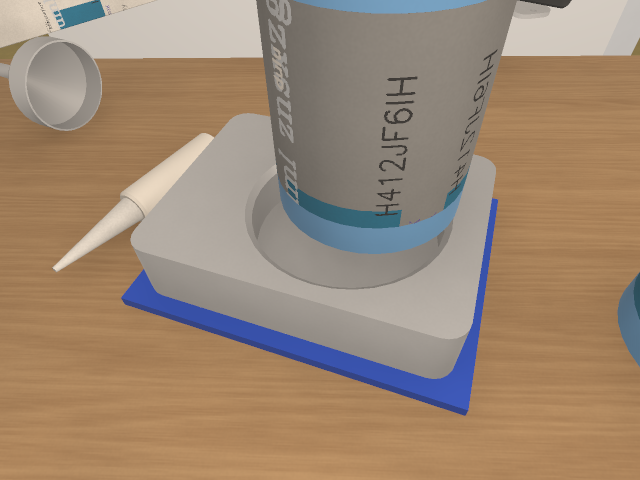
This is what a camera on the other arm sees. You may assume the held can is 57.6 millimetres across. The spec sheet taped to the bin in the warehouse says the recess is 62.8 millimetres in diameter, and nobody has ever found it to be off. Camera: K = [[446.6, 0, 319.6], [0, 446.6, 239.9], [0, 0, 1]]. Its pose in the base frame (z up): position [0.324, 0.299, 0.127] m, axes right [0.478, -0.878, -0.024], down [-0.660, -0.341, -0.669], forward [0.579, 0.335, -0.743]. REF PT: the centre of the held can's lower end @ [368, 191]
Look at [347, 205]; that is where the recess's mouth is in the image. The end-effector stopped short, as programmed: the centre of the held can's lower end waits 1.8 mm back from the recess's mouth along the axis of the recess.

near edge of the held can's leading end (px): [366, 252]
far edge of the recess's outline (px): [352, 147]
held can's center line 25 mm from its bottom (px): [373, 125]
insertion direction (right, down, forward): [0.02, 0.67, 0.74]
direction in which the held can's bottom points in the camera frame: [0.02, 0.67, 0.74]
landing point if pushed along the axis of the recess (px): [367, 195]
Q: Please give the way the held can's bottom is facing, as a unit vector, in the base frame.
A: [0.00, 0.00, -1.00]
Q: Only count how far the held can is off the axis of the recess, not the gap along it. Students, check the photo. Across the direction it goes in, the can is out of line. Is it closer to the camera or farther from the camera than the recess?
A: Farther
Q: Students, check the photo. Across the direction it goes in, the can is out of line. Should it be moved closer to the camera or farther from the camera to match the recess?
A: Closer
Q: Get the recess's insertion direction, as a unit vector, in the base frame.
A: [0.00, 0.00, -1.00]
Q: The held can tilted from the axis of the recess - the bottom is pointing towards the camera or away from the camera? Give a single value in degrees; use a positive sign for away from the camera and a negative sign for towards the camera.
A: 0.0
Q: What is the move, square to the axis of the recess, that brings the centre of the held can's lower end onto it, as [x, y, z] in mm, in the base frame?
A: [-7.5, 3.6, 0.0]
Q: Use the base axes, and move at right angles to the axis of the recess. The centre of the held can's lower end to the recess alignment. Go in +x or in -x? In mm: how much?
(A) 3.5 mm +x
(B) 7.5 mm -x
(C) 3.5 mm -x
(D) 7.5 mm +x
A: B
